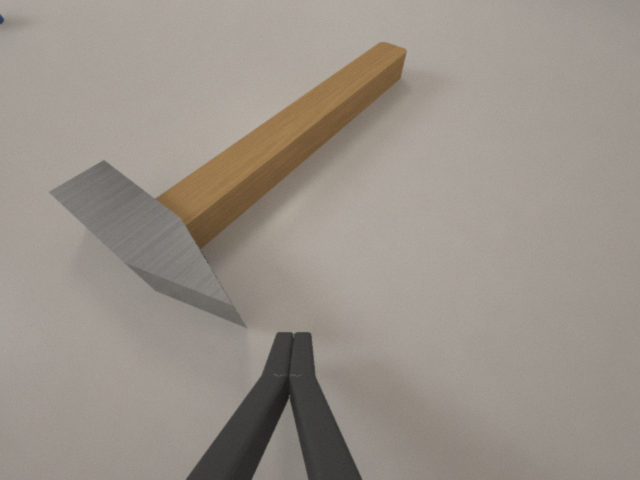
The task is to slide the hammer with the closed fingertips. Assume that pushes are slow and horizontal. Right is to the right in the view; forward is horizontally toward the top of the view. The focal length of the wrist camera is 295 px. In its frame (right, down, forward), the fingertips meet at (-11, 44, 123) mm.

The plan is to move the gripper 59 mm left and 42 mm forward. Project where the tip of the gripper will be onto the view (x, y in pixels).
(179, 257)

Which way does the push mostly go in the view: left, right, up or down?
left

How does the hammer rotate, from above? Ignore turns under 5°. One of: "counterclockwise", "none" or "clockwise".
clockwise
